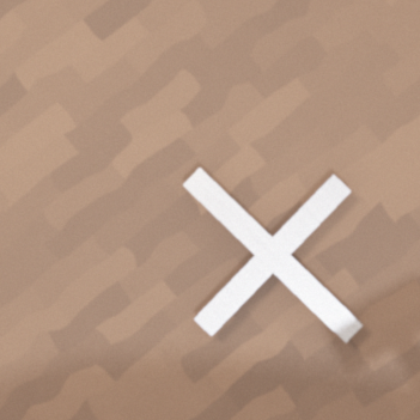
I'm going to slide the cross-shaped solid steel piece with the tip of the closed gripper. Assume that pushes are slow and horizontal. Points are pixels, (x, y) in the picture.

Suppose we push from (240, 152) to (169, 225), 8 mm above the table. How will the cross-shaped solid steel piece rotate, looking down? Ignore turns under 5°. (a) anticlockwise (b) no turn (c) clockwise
a
